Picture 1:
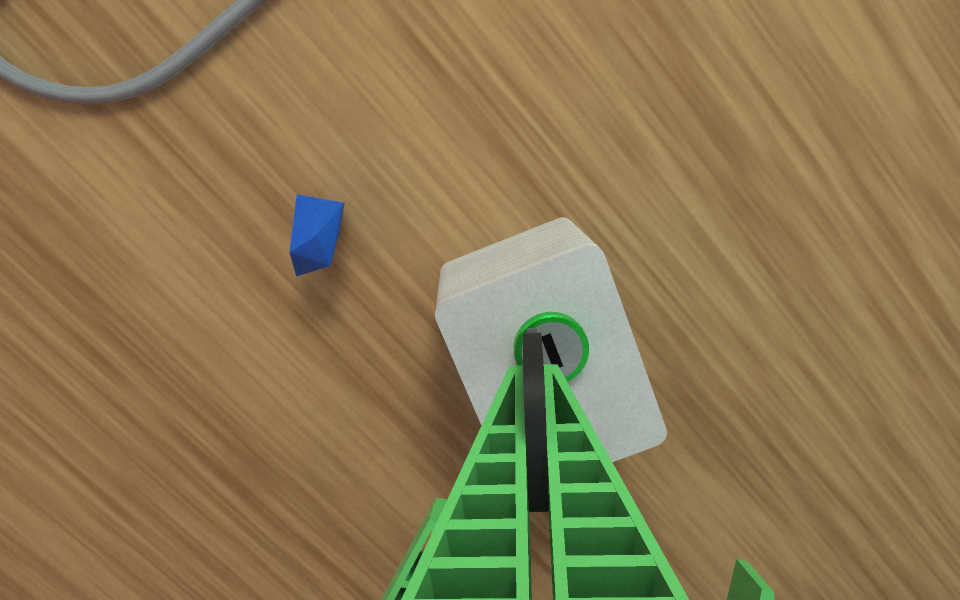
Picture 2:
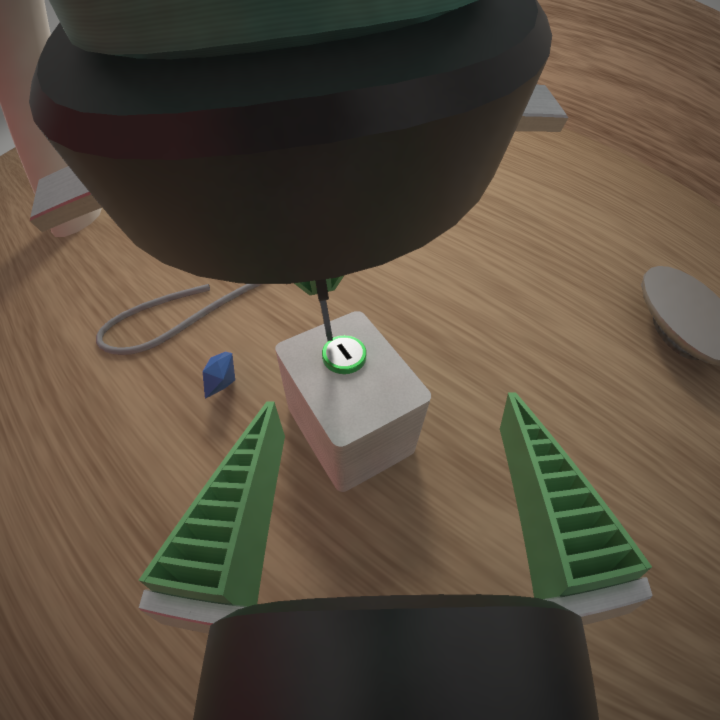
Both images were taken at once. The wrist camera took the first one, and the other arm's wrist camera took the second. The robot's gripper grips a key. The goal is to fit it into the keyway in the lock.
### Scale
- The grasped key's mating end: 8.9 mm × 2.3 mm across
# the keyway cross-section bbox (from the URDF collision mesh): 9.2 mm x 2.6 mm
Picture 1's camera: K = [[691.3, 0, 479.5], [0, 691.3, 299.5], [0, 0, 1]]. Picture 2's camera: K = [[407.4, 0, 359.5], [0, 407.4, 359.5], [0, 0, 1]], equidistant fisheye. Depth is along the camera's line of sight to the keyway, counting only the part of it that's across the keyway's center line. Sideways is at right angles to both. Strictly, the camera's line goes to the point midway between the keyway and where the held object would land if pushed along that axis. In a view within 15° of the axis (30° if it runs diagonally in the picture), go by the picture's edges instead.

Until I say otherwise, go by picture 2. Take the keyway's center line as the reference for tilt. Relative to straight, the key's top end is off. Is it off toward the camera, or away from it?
toward
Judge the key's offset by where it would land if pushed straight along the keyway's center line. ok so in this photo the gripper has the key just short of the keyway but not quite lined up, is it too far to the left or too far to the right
too far to the left
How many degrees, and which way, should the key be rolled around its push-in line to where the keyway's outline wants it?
18° counterclockwise.
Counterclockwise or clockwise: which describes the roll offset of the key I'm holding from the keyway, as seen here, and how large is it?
Clockwise, 18°.
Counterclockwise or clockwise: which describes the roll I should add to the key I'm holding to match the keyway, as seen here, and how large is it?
Counterclockwise, 18°.
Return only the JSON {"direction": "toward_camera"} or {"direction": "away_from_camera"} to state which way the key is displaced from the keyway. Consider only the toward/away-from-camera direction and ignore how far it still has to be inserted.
{"direction": "away_from_camera"}
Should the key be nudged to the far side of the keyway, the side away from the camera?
No
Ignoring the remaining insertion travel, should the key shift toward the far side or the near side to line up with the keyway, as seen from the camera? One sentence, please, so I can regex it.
It should shift toward the near side.
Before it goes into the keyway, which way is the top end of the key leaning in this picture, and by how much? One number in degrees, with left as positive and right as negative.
5°
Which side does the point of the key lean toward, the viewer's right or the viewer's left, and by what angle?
The viewer's right, 5°
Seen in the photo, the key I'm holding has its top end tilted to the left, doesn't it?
Yes
